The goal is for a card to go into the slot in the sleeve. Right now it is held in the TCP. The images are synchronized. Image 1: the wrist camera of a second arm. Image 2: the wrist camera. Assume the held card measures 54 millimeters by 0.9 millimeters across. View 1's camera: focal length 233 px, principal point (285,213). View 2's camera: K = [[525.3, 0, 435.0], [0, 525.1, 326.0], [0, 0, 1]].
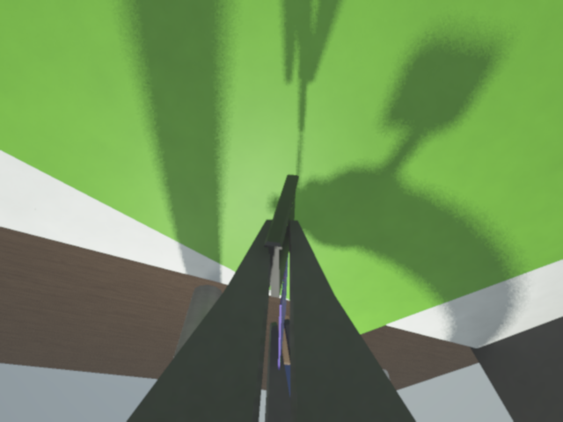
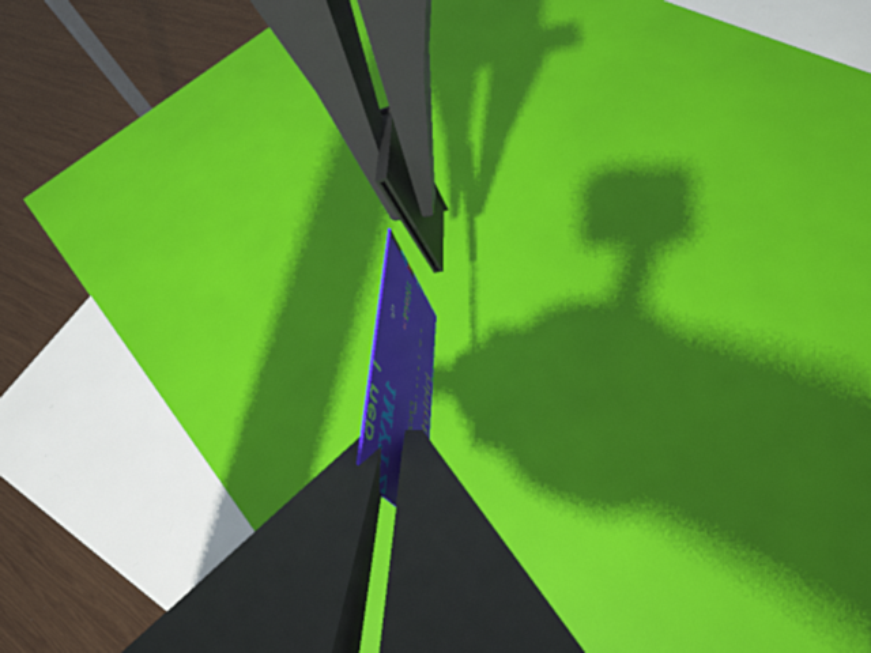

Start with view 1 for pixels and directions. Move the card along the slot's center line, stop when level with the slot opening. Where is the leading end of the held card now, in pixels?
(285,249)
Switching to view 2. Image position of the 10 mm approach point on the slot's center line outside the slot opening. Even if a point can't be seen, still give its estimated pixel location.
(411,251)
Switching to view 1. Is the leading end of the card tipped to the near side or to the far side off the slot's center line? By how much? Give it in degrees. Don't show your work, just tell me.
far side, 3°
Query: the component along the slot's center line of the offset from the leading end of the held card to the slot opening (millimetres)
18.9 mm
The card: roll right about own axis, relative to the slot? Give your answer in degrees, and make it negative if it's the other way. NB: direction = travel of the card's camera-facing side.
4
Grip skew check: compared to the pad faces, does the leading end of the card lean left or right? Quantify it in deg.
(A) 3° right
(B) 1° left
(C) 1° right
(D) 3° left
A
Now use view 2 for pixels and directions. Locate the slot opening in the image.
(412,231)
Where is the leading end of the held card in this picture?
(415,276)
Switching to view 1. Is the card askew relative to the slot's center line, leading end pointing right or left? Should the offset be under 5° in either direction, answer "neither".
neither
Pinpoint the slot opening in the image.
(284,255)
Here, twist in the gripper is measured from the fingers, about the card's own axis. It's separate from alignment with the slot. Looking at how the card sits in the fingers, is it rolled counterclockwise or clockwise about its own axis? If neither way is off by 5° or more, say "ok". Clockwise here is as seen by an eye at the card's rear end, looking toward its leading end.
counterclockwise
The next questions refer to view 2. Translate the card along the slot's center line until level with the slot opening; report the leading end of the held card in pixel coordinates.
(417,238)
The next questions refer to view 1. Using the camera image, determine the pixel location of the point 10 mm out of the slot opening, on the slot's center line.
(284,266)
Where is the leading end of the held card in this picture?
(285,269)
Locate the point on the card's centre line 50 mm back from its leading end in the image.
(283,312)
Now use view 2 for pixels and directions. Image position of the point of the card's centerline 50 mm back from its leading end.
(404,394)
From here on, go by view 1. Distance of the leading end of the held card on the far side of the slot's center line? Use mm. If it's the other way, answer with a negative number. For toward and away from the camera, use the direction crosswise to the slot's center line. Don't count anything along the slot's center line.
4.7
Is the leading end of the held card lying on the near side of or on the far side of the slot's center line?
far side
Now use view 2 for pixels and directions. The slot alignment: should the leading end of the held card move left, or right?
left
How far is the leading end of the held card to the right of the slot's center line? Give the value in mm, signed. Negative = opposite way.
1.8
